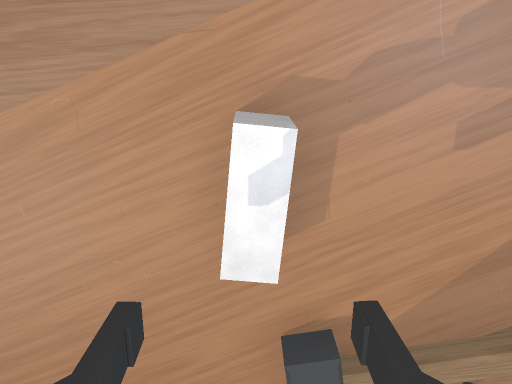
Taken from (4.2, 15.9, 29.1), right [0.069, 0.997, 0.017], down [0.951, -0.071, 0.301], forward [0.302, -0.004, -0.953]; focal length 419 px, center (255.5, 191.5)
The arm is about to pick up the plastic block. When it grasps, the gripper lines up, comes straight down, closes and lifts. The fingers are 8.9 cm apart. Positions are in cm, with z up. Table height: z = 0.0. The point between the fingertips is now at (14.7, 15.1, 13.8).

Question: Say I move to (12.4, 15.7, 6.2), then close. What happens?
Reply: The fingers miss it, and close on air.

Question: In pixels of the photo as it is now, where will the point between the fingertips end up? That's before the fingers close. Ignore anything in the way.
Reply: (255, 207)

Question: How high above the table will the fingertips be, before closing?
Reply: 6.2 cm
